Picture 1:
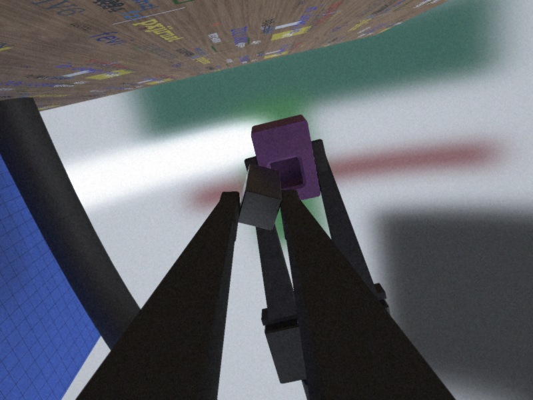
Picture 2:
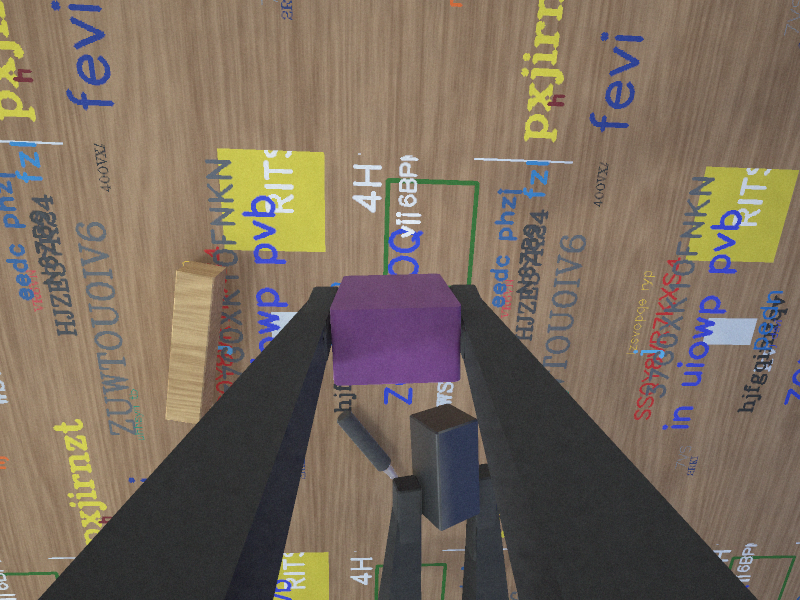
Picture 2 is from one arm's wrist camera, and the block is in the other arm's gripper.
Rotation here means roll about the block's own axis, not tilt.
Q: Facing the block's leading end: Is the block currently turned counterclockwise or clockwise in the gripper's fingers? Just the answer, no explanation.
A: counterclockwise
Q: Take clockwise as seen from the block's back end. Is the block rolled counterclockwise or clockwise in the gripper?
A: clockwise
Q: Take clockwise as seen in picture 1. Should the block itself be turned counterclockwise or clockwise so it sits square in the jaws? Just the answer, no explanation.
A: counterclockwise
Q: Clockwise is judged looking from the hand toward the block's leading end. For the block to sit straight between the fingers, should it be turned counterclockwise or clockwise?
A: counterclockwise
